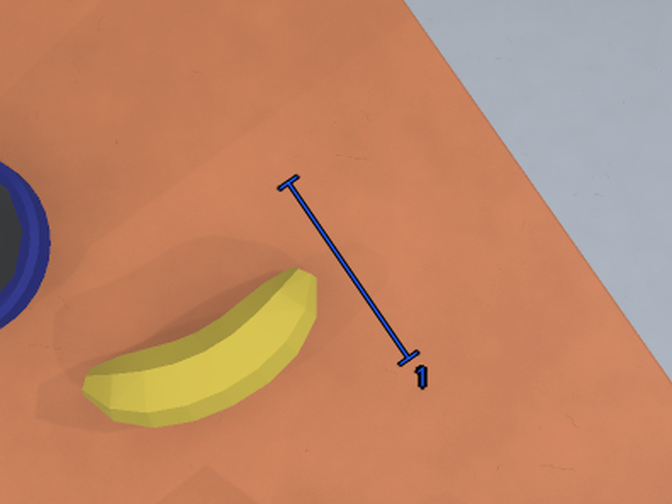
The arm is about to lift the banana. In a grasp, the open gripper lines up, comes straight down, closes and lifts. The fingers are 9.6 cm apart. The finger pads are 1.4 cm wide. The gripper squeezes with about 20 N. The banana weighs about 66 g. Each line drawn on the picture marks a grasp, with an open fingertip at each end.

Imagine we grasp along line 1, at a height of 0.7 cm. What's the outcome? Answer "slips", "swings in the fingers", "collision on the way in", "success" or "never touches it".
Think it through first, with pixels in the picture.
Open fingertips: (288, 182) and (408, 358)
Way in: clear.
Between the pads: nothing. They close 0.8 cm to the side of it.
Answer: never touches it
